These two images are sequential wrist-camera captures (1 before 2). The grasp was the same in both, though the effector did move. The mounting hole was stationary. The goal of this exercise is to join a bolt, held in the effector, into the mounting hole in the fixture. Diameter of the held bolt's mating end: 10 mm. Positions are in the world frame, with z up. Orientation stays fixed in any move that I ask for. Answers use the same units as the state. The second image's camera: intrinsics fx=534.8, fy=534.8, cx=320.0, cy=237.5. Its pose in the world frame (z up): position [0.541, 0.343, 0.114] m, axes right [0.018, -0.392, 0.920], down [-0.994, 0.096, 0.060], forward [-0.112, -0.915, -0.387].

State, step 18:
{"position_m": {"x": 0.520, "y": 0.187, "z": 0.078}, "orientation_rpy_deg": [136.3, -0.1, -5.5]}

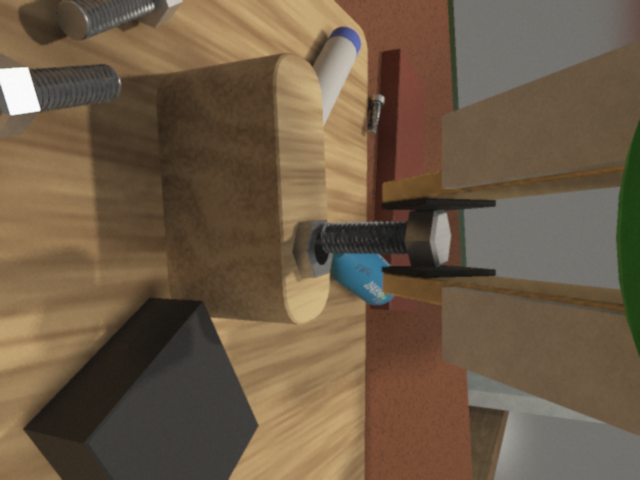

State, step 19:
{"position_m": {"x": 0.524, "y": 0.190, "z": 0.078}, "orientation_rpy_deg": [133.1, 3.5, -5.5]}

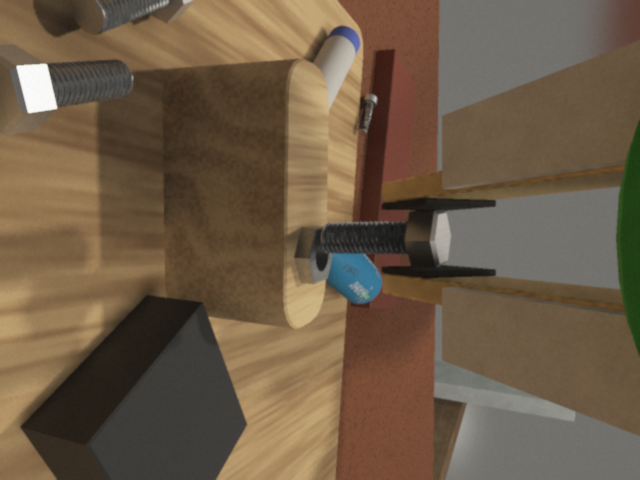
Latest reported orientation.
[133.1, 3.5, -5.5]

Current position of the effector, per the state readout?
{"x": 0.524, "y": 0.190, "z": 0.078}
